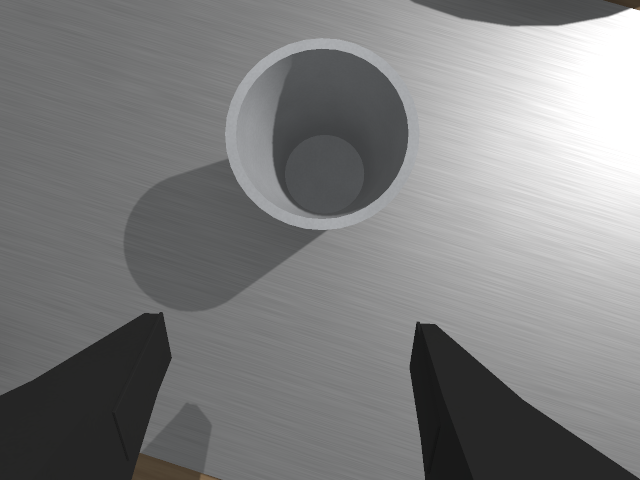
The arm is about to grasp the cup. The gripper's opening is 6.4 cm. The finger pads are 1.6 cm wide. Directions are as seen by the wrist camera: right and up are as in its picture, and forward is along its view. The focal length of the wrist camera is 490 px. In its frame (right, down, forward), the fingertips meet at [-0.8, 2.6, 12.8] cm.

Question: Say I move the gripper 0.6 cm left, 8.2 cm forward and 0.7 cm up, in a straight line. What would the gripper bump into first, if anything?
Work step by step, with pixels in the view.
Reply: Path of the gripper's tip: [289, 340] to [286, 284]
Height above the table: 9.9 cm to 1.8 cm
Nothing is in the way.
Answer: Nothing

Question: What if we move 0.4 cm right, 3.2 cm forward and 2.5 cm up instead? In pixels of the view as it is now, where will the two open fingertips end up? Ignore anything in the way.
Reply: [209, 240] and [405, 247]

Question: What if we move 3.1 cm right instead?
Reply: [286, 335] and [533, 344]
